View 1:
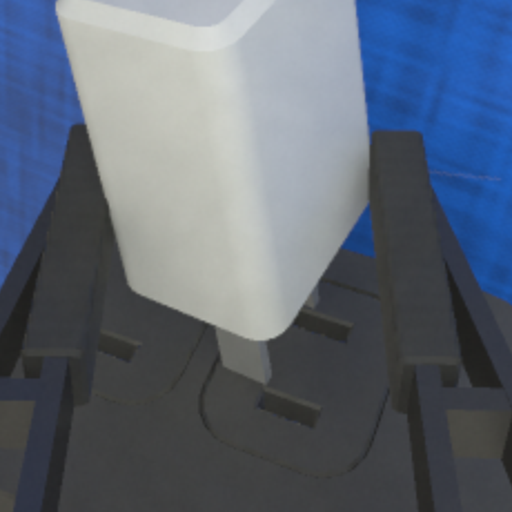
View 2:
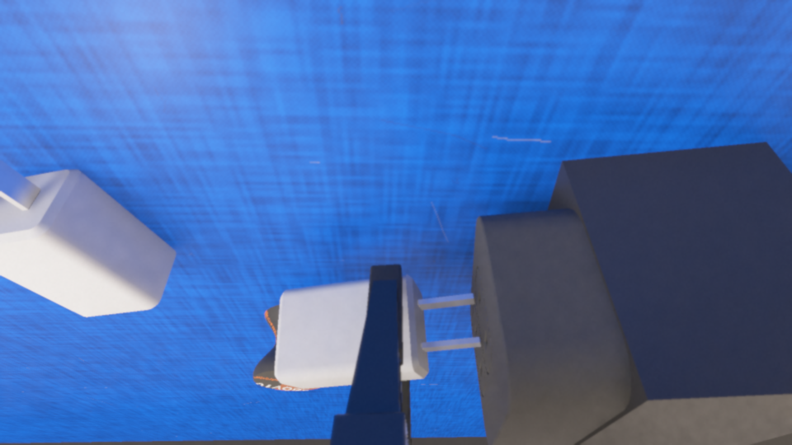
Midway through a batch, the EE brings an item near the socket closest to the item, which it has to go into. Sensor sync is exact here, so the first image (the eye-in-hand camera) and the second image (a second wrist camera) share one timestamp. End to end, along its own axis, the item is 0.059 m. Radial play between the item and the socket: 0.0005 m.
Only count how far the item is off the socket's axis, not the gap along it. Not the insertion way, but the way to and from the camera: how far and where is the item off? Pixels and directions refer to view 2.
5.7 mm too far from the camera
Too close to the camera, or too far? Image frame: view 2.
Too far.
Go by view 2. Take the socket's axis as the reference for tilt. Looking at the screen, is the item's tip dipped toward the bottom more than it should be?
No
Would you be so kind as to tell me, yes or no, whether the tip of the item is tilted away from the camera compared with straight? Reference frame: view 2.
No
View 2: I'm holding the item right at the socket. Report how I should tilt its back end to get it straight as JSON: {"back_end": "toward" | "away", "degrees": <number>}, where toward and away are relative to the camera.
{"back_end": "toward", "degrees": 6}
